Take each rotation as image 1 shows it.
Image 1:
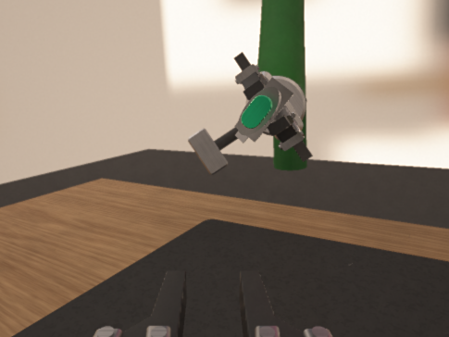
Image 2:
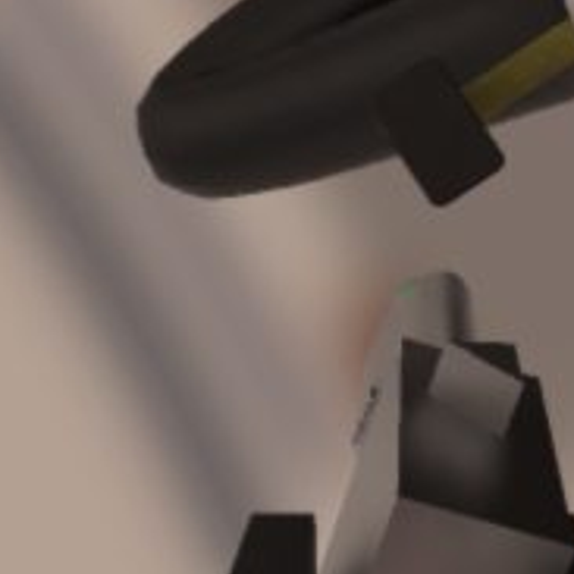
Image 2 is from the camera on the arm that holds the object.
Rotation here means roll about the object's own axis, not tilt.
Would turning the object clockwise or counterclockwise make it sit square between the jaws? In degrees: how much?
clockwise, 18.1°

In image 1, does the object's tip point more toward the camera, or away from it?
toward

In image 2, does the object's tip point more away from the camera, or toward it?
away

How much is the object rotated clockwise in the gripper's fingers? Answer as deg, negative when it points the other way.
-18.1
